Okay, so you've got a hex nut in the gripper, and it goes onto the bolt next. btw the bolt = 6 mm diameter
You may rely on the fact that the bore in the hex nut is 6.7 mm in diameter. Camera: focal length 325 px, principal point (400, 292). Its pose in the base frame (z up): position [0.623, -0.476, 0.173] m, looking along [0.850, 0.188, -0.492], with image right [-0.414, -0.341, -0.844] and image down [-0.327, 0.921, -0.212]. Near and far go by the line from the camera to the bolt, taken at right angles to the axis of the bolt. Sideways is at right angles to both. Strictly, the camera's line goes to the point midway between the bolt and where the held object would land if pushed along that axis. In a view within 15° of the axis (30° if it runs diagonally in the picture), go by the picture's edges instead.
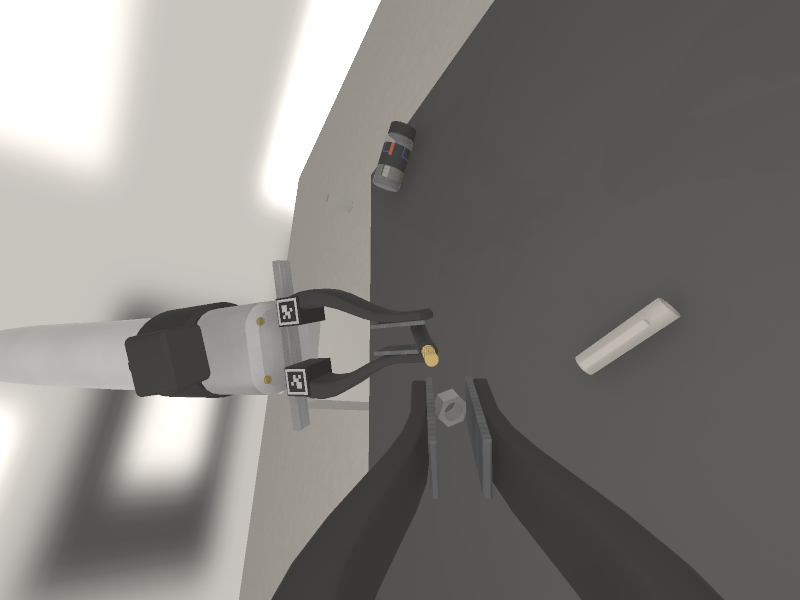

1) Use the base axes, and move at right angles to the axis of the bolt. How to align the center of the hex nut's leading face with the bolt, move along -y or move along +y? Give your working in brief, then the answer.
Move right ≈ 1.2 mm, along [-0.26, -0.67, -0.69]
Move to the far side ≈ -0.7 mm, along [-0.24, 0.74, -0.63]
y: 1.2 × -0.67 + -0.7 × 0.74 = -1.3 mm
So: -y
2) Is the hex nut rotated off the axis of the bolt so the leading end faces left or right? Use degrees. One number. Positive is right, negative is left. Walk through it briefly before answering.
Leading end at (446, 403)
10 mm back along its center line: (461, 420)
If it were straight, that would be at (453, 421)
The difference has a component of 7.4 px right
At about 3.26 px/mm, that's 7.4 / 3.26 = 2.3 mm
Its rear end leans asin(2.3 / 10) = 13° that way, so its leading end points left
So: -13
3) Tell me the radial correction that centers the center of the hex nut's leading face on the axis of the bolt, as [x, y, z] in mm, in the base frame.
[-0.1, -1.3, -0.4]
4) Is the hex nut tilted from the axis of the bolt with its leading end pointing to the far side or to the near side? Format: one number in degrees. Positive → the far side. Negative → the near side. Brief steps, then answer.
Leading end at (446, 403)
10 mm back along its center line: (461, 420)
If it were straight, that would be at (453, 421)
The difference has a component of 2.6 px to the far side
At about 2.8 px/mm, that's 2.6 / 2.8 = 0.9 mm
Its rear end leans asin(0.9 / 10) = 5° that way, so its leading end points to the near side
So: -5
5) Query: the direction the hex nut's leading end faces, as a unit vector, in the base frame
[0.99, 0.08, -0.12]
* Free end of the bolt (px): (432, 360)
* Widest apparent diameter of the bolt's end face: 14 px
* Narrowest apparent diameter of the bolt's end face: 12 px
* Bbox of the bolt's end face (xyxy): [425, 354, 438, 366]
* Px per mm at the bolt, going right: 2.3
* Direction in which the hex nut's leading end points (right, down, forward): [-0.33, -0.22, 0.92]
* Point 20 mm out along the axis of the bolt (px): (442, 384)
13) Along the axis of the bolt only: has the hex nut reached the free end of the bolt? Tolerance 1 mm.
No
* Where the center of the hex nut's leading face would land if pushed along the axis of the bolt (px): (430, 363)
